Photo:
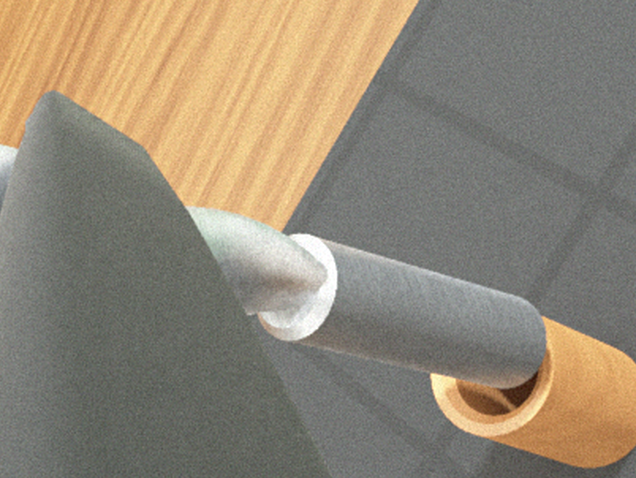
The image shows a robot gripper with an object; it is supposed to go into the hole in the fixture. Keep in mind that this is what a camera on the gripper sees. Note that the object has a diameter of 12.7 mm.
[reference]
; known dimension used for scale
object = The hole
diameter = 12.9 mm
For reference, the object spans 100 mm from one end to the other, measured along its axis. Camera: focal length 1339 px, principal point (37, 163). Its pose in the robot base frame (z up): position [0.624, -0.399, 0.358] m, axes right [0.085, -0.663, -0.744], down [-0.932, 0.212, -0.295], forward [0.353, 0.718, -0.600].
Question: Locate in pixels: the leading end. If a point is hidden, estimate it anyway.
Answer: (510, 342)
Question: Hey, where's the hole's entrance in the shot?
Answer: (490, 367)
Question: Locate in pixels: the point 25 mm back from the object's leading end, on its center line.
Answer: (394, 312)
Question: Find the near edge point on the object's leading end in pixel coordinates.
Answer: (541, 354)
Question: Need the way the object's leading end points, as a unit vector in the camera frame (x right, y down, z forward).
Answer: [0.78, 0.23, 0.58]
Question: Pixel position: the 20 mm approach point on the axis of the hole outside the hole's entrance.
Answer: (407, 336)
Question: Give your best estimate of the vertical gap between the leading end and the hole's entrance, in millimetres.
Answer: 2.9
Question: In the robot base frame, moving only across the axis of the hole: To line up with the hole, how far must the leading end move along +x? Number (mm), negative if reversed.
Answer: -2.4
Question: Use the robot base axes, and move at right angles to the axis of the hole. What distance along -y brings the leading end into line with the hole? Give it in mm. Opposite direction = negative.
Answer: -4.7
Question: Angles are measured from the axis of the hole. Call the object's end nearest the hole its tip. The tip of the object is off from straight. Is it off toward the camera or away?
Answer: toward
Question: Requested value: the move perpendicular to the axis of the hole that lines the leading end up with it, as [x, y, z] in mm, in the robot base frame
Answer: [-2.4, 4.7, 0.0]
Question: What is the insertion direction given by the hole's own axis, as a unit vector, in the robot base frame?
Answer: [0.00, 0.00, -1.00]
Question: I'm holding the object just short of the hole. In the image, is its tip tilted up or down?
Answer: Up
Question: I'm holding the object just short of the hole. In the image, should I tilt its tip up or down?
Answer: Down
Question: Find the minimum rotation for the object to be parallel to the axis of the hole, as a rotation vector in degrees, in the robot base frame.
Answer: [3, 3, 0]
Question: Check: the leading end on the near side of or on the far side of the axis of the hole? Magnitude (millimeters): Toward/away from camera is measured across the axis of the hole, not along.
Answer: 3.3 mm to the near side
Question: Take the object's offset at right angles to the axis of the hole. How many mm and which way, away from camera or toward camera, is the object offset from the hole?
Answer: 3.3 mm toward the camera.
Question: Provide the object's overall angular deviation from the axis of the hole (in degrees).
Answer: 5
